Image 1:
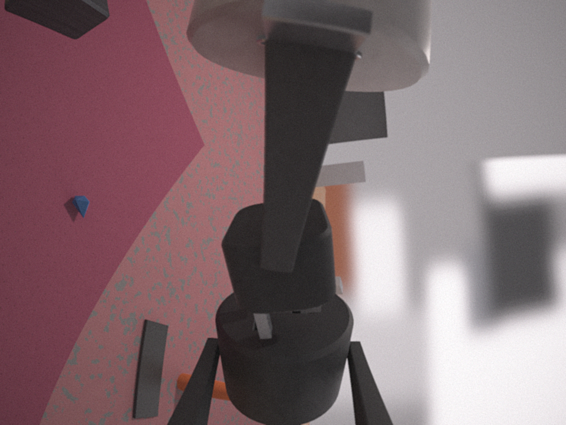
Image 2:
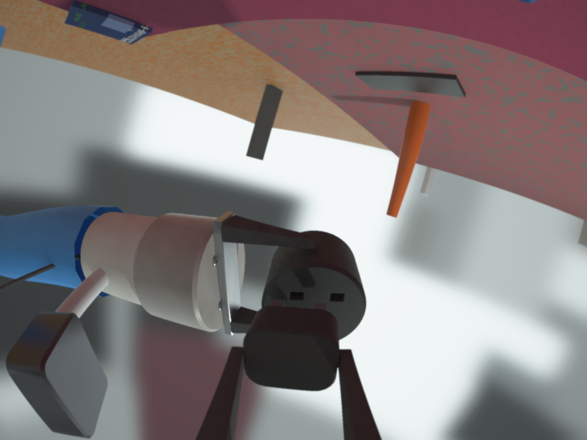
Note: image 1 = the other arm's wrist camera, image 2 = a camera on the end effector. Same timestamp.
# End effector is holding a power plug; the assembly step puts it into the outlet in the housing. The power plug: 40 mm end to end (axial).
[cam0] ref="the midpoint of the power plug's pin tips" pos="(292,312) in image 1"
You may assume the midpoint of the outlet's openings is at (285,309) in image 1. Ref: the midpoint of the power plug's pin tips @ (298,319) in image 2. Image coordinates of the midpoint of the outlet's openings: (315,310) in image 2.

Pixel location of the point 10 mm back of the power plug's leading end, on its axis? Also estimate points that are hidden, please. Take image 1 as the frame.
(288,292)

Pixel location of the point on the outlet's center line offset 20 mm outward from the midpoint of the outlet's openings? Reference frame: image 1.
(286,268)

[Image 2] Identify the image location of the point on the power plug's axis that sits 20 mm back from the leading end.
(294,339)

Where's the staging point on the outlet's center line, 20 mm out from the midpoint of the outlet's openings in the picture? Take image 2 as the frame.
(315,334)

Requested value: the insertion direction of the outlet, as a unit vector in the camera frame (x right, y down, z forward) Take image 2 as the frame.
[0.06, -0.33, 0.94]

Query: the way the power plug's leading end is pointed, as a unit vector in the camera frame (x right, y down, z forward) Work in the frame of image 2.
[0.11, -0.18, 0.98]

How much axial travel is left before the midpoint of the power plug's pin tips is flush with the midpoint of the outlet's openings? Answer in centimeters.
0.5 cm

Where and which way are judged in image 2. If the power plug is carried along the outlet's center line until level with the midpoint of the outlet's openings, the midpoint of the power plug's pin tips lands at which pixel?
(299,313)

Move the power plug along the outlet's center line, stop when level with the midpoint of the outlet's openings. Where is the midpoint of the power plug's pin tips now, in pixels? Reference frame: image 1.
(291,322)

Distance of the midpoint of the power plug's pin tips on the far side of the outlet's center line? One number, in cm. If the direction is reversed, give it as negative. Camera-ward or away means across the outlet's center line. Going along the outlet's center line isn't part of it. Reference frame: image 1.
-0.9

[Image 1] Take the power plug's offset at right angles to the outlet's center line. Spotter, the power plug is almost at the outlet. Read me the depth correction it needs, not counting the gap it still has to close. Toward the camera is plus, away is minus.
-9 mm

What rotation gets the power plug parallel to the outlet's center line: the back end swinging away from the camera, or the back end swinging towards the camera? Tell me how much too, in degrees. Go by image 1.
3° away

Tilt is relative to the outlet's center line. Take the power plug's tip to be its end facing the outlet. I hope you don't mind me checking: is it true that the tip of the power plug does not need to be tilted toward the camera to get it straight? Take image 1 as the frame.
No

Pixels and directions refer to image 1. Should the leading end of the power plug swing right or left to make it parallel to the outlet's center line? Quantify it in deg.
9° left

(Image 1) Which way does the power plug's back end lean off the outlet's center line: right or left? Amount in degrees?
9° left
